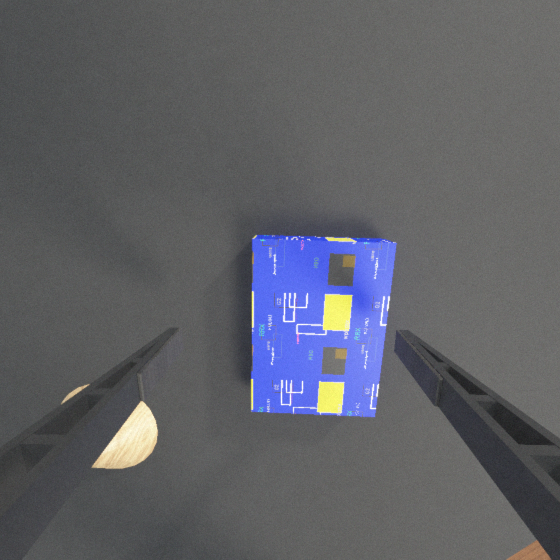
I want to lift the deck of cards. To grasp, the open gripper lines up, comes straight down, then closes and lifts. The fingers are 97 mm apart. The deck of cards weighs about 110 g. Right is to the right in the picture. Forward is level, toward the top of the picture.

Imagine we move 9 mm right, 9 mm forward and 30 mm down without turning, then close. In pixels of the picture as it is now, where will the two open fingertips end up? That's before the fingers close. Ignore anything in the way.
(217, 300) and (393, 302)

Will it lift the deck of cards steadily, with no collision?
Yes.
